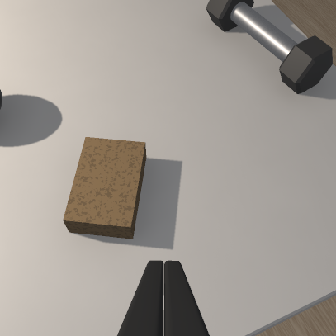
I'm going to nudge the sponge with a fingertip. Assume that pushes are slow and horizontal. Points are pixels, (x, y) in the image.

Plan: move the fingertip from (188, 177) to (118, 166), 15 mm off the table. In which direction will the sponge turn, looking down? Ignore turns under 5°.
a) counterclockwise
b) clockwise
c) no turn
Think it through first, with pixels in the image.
In the image, it goes mostly left.
The center of mass is at (108, 186).
The push's line passes above the center of mass.
Pushing left, above the center of mass, turns it counterclockwise.
Answer: a
